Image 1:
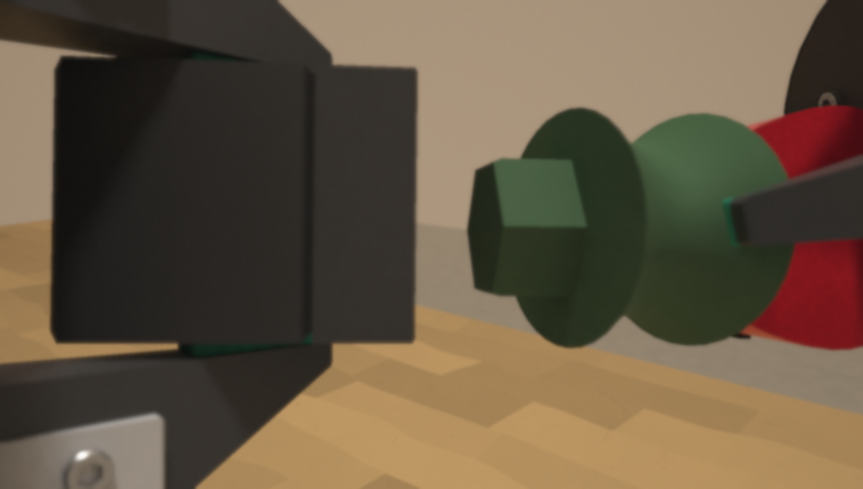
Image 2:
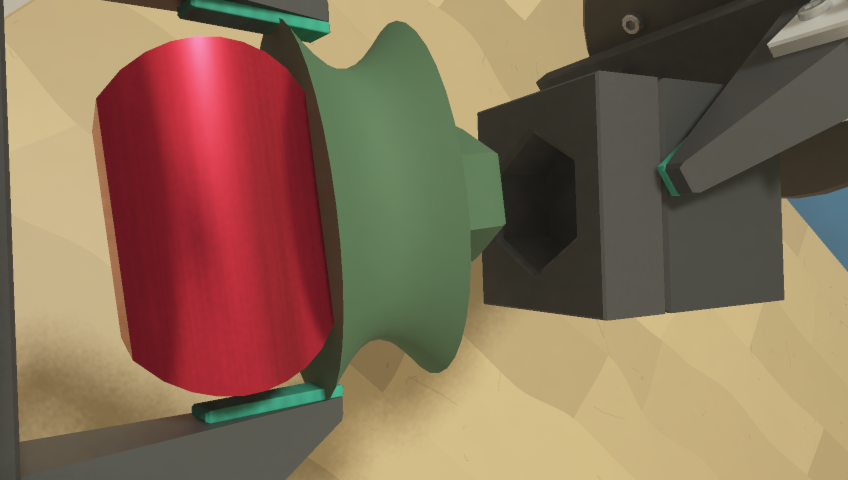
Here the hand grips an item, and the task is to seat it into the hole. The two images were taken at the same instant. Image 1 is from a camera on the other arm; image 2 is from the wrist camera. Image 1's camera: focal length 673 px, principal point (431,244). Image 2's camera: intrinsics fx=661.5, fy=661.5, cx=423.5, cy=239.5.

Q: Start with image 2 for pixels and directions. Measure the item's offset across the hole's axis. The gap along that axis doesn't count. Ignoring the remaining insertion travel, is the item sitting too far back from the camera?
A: Yes.
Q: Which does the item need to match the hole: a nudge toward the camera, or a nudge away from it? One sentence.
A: It needs a nudge toward the camera.
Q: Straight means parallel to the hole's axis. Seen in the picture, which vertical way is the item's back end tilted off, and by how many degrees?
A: Down, 5.4°
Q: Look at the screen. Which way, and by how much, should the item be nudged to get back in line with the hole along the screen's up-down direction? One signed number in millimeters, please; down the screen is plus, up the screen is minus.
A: +1.7 mm
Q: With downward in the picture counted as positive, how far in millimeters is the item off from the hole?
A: -1.7 mm
